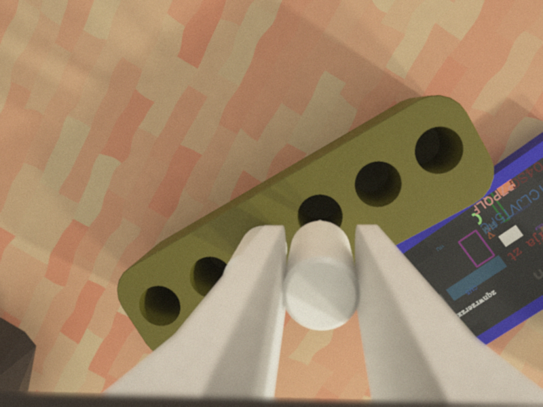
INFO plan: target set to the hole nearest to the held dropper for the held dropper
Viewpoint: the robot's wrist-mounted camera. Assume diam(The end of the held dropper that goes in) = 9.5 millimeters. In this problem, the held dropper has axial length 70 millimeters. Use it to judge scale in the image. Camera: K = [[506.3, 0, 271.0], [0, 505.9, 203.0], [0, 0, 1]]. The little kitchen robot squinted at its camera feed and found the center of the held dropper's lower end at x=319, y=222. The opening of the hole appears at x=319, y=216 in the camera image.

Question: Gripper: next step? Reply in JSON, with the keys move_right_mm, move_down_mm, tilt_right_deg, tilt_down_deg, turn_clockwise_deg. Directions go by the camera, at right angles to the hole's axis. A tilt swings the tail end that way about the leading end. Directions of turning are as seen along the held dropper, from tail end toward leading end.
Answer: {"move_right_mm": 0.0, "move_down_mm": -1.7, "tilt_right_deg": 0, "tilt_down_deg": 0, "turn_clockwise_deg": 0}
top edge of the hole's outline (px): x=320, y=194
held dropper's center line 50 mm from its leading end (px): x=320, y=267
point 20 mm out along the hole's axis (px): x=320, y=230
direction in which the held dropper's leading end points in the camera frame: [0.09, -0.18, 0.98]
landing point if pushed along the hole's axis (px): x=319, y=221
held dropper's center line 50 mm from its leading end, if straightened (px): x=320, y=267
